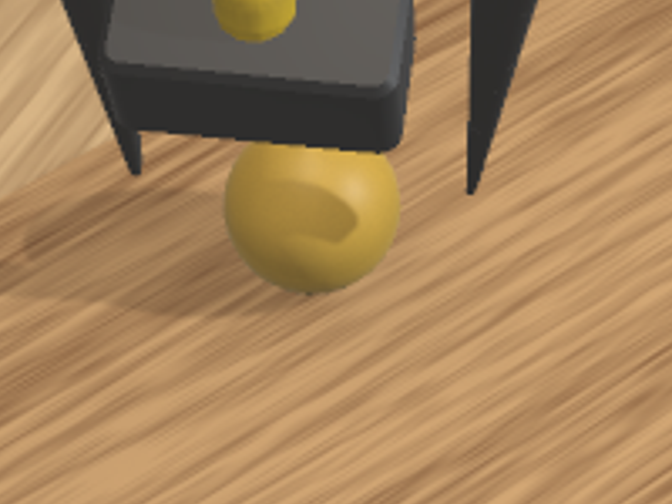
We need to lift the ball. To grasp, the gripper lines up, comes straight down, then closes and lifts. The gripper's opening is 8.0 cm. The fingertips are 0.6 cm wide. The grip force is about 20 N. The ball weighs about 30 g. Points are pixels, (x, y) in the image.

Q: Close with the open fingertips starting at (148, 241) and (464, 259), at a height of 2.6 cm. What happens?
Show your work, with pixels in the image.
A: Way in: clear.
The fingers overlap it by 1.2 cm from their tips.
They meet a corner or a slope.
That's too steep for friction to hold.
Answer: It slips out as the fingers close.
